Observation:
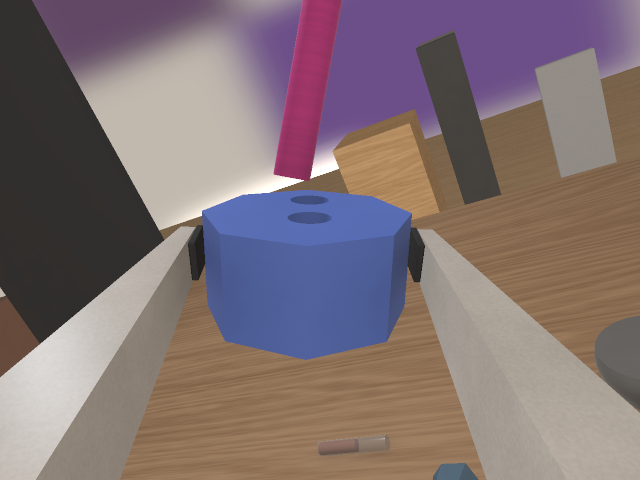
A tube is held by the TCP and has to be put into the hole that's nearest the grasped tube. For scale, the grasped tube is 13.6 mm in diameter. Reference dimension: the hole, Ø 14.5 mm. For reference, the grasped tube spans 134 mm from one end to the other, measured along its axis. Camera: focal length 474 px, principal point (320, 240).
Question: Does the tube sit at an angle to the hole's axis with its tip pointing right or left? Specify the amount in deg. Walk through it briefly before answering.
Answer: Tip at (291, 177)
50 mm back along its center line: (316, 37)
If it were straight, that would be at (291, 28)
The difference has a component of 24.8 px right
At about 2.92 px/mm, that's 24.8 / 2.92 = 8.5 mm
Its rear end leans asin(8.5 / 50) = 10° that way, so its tip points left
=> 10° left
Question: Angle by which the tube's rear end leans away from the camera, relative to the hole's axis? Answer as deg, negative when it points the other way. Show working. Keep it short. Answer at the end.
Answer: If it were straight, the tube would be seen about 79° from end-on
It's seen about 90° from end-on
Its rear end leans 90 - 79 = 11° farther from the camera, so its tip points closer to the camera
=> 11
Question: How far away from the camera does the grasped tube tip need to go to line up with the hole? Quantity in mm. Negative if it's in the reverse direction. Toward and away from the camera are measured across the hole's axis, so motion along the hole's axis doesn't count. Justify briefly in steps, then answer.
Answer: Tip at (291, 177), hole at (309, 199)
Gap along the axis ≈ 8.6 mm
Pushed straight in, it lands at (291, 200)
Its miss has a component of 1.2 px closer to the camera
Scale that way ≈ 0.62 px/mm
Offset = 1.2 / 0.62 = 1.9 mm
=> 1.9
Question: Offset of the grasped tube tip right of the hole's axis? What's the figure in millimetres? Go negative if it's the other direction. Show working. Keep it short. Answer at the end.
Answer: Tip at (291, 177), hole at (309, 199)
Gap along the axis ≈ 8.6 mm
Pushed straight in, it lands at (291, 200)
Its miss has a component of 18.0 px left
Scale that way ≈ 2.68 px/mm
Offset = 18.0 / 2.68 = 6.7 mm
=> -6.7
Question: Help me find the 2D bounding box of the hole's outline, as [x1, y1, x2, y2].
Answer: [290, 195, 328, 204]
